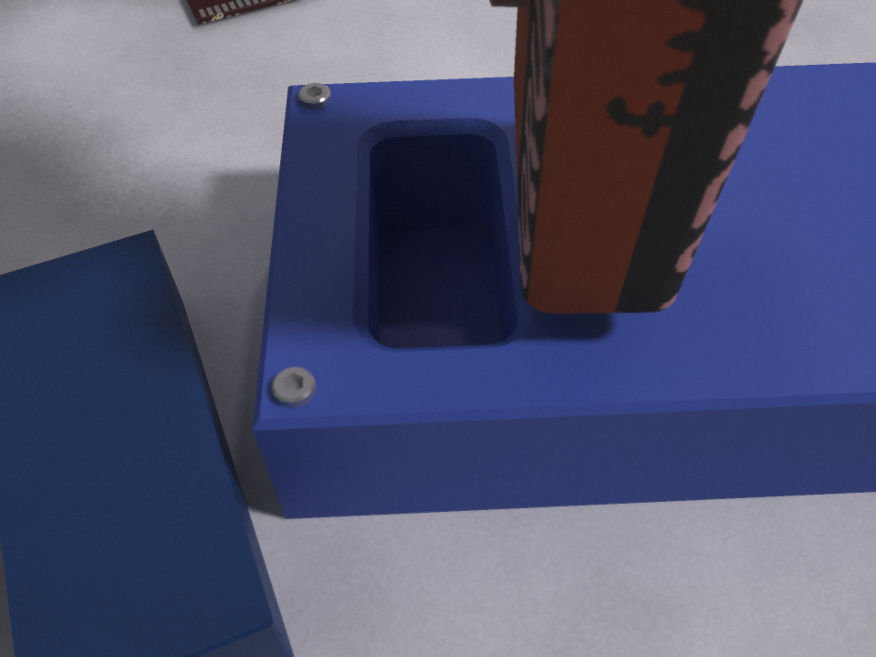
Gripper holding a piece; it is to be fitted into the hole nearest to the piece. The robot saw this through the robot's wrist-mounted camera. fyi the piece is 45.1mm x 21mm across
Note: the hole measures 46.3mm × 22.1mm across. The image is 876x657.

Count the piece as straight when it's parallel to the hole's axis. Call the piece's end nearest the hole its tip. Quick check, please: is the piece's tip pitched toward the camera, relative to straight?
No
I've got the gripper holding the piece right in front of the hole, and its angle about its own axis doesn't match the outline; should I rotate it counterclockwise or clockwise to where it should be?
Rotate it 3.5° counterclockwise.
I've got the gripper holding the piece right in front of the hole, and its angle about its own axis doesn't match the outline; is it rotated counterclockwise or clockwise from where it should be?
It's rotated 3.5° clockwise from where it should be.
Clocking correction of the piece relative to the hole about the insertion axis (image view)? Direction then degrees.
CCW 3.5 deg
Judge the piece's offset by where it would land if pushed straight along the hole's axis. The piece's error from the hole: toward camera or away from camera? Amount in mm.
Toward camera, 1.1 mm.
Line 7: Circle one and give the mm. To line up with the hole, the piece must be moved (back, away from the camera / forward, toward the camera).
Back, away from the camera, 1.1 mm
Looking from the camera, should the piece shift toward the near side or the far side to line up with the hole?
Far side
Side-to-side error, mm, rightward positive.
22.5 mm
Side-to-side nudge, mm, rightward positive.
-22.5 mm
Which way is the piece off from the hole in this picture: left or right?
right
